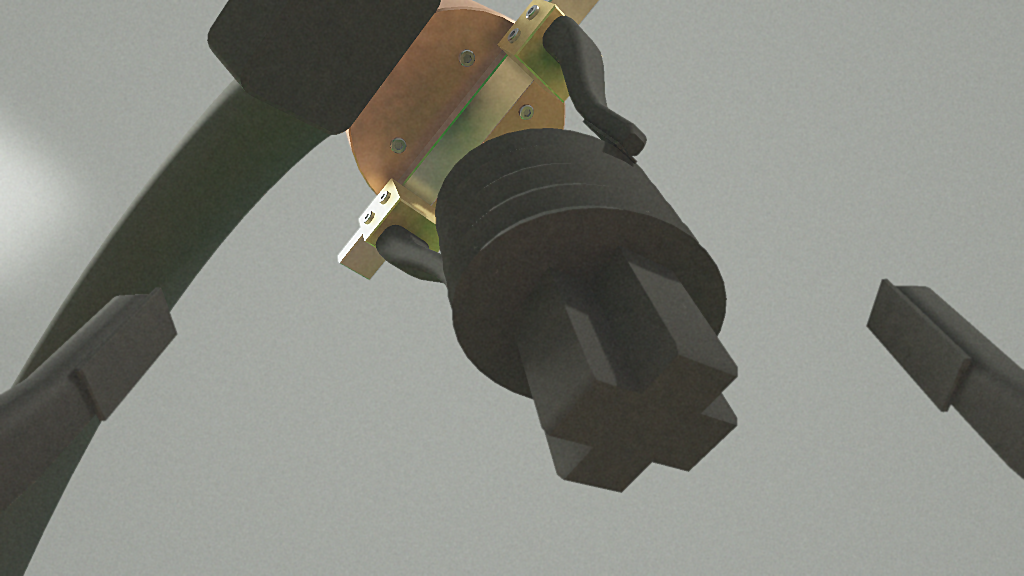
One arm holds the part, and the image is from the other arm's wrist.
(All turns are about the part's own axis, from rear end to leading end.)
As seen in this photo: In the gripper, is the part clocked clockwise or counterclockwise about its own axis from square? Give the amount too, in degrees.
counterclockwise, 13°
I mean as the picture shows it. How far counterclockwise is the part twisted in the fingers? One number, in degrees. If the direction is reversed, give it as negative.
13
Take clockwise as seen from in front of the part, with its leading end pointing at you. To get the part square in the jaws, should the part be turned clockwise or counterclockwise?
clockwise
